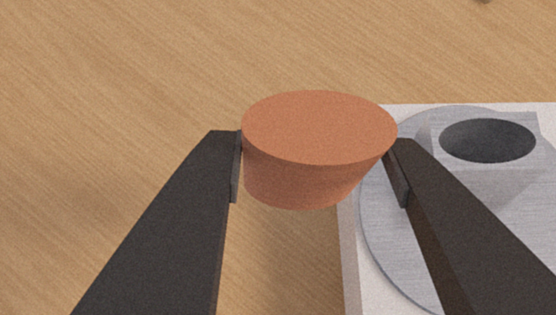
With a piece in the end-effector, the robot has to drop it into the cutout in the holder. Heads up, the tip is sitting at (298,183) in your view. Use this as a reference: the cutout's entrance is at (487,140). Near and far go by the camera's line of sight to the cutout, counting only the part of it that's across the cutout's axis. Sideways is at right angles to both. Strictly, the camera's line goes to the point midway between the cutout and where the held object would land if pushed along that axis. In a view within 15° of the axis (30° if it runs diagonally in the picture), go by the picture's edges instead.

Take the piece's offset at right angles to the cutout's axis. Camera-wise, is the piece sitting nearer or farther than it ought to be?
nearer
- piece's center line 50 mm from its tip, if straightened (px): (311,109)
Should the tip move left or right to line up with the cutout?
right
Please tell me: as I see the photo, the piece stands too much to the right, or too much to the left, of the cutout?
Too much to the left
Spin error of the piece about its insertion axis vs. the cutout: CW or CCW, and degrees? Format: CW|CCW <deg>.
CW 4
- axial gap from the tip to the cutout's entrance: 2.6 mm
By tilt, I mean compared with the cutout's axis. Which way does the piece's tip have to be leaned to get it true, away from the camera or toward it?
Toward
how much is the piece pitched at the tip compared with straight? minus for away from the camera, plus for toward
-8°
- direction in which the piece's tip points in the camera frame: [-0.10, 0.19, 0.98]
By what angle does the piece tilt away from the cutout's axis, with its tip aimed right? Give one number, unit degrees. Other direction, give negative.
-5
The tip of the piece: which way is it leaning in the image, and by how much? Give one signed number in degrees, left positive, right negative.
5°
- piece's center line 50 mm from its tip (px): (314,143)
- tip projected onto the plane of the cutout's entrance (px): (297,186)
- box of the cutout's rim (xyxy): [438, 118, 536, 163]
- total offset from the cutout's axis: 67.8 mm
